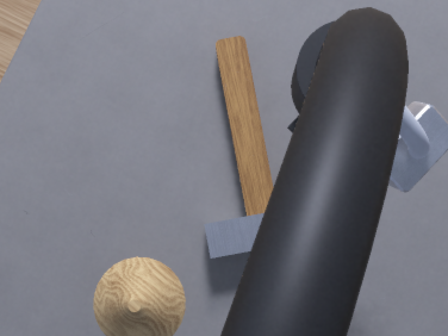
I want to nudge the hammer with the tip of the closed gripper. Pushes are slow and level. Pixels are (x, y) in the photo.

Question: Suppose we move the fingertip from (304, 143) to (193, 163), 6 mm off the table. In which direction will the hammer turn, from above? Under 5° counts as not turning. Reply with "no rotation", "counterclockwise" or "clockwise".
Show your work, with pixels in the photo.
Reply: In the photo, it goes mostly left.
The center of mass is at (259, 223).
The push's line passes above the center of mass.
Pushing left, above the center of mass, turns it counterclockwise.
Answer: counterclockwise
